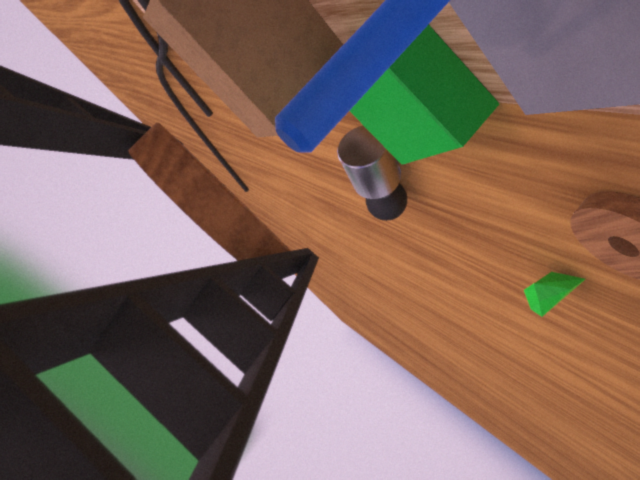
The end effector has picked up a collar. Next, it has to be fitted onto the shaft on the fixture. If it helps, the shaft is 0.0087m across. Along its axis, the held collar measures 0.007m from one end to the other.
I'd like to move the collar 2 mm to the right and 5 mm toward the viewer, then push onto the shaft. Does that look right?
Not yet. Swing the collar's back end 7° toward the viewer, pivoting on its leading end. Then make that move, and slide it straight on.

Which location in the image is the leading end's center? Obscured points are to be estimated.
x=228, y=189

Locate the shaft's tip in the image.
x=288, y=140

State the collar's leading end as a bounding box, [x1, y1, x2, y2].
[158, 121, 294, 253]

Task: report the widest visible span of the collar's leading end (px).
190 px

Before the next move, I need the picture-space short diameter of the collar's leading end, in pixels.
3 px

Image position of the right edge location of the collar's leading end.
x=293, y=252

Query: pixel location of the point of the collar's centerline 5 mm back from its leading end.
x=208, y=209

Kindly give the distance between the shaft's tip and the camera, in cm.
9.4 cm

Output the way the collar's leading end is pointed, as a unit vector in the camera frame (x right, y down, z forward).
[0.70, -0.72, 0.04]

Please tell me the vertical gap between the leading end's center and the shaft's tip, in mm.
13 mm

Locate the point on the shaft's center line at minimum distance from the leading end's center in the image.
x=238, y=194

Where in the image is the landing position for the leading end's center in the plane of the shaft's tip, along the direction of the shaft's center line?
x=276, y=138
